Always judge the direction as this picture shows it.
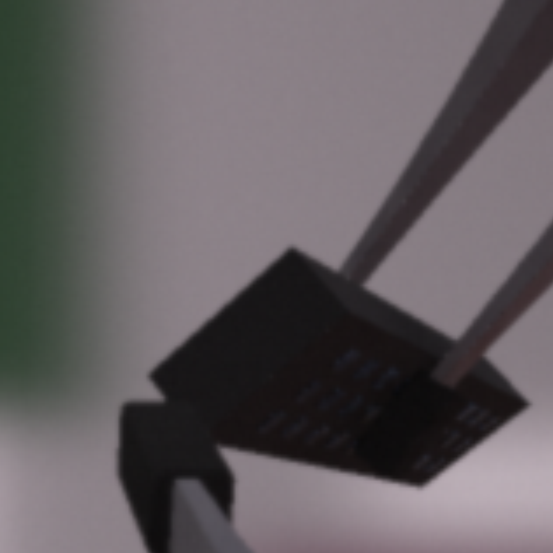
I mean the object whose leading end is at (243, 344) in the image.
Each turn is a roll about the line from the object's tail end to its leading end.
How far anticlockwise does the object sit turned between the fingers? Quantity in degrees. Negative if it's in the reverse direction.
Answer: -12
